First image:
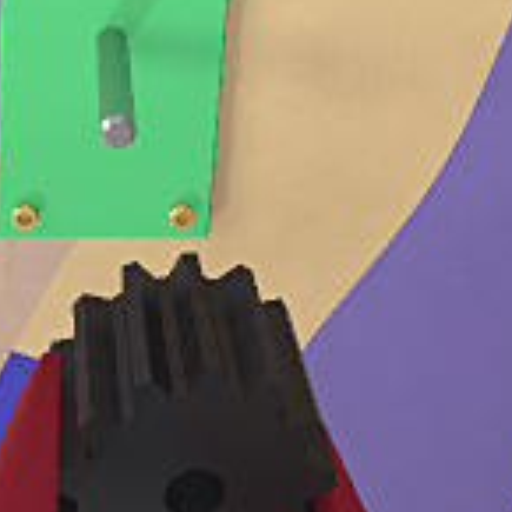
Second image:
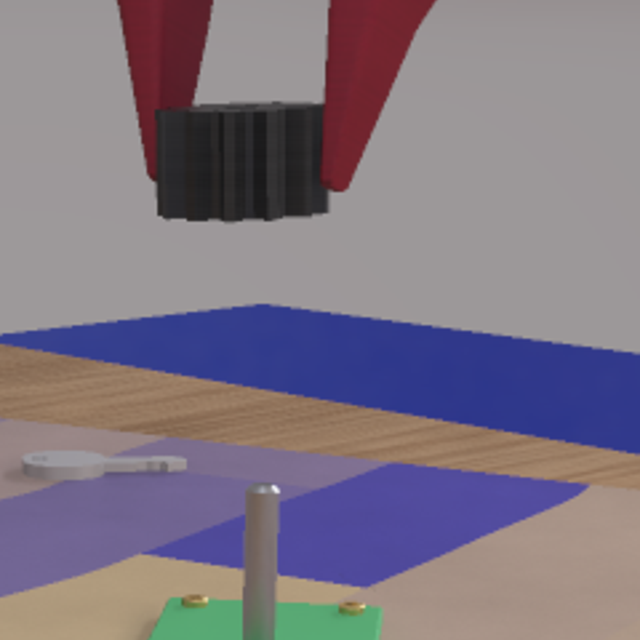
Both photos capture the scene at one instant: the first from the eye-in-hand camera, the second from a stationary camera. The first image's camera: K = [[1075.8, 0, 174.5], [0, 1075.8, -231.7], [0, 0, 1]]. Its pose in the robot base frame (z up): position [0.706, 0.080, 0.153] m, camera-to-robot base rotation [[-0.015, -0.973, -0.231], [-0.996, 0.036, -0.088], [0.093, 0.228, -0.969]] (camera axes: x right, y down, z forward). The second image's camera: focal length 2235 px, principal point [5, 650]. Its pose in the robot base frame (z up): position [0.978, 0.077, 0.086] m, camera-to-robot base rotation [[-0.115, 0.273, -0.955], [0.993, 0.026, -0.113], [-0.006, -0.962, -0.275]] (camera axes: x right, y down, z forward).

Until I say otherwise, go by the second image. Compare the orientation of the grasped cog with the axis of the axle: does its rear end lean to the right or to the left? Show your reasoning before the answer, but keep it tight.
Leading end at [243, 213]
10 mm back along its center line: [243, 148]
If it were straight, that would be at [245, 148]
The difference has a component of 1.8 px to the left
At about 6.4 px/mm, that's 1.8 / 6.4 = 0.3 mm
Its rear end leans asin(0.3 / 10) = 2° that way, so its leading end points to the right
Answer: Left
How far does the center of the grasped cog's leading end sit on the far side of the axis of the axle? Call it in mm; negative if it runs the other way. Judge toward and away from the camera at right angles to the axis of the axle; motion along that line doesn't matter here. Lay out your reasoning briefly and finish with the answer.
The second image: leading end at [243, 213], axle at [262, 484]
The first image: leading end at [173, 363], axle at [118, 134]
Let g be the gap along the axis, d the offset away from the second image's camera, and s the offset to the right in the second image
s ≈ -4.1 mm
In the second image it looks 42.9 mm out along the axis: 0.98 g + 0.2 d = 42.9
In the first image it looks 24.0 mm out along the axis: 0.53 g + 0.85 d - 0.03 s = 24.0
Solving: g = 43.6 mm, d = 0.9 mm
Answer: 0.9
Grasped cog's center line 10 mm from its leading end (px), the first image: [185, 439]
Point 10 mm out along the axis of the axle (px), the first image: [121, 175]
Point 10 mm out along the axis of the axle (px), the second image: [264, 424]
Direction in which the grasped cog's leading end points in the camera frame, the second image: [0.04, 0.96, 0.28]
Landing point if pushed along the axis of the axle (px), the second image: [237, 483]
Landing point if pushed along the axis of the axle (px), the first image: [146, 138]
